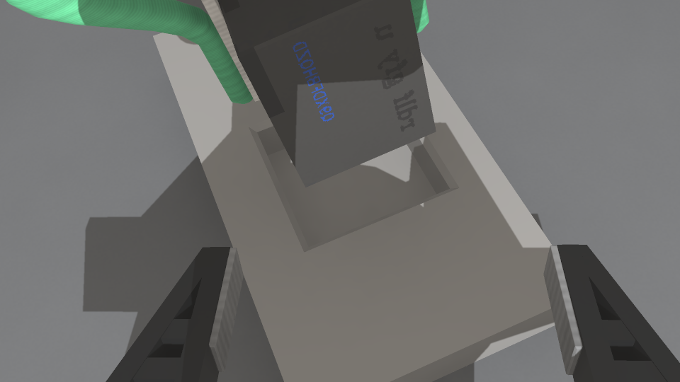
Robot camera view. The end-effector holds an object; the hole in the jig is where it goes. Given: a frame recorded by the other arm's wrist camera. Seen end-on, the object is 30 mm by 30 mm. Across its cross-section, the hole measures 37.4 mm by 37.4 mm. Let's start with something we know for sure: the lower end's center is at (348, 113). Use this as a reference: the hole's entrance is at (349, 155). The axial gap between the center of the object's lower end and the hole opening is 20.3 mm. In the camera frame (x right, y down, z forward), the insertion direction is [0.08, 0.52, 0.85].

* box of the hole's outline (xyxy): [255, 79, 450, 244]
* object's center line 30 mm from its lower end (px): (312, 12)
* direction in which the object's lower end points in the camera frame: [0.24, 0.53, 0.81]
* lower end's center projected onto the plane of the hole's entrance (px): (353, 162)
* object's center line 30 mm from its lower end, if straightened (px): (337, 13)
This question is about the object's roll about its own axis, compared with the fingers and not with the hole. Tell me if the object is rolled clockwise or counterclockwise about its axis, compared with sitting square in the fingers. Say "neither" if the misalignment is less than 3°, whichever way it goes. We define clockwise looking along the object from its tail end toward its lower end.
neither
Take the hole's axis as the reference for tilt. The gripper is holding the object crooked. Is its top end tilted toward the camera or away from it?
away
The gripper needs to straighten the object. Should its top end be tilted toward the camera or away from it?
toward
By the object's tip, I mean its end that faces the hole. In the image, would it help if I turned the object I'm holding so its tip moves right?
No
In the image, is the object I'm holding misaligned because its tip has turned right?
Yes
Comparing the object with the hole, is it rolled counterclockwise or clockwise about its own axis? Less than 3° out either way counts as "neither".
clockwise
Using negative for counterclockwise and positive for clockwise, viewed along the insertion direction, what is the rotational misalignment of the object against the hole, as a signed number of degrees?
+4°
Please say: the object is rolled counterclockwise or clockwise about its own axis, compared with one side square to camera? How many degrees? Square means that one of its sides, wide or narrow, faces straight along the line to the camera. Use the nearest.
counterclockwise, 4°
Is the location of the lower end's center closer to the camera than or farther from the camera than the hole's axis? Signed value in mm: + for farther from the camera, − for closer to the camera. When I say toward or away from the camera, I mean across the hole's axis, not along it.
-2.3
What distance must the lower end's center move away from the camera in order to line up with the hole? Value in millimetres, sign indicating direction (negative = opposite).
2.3
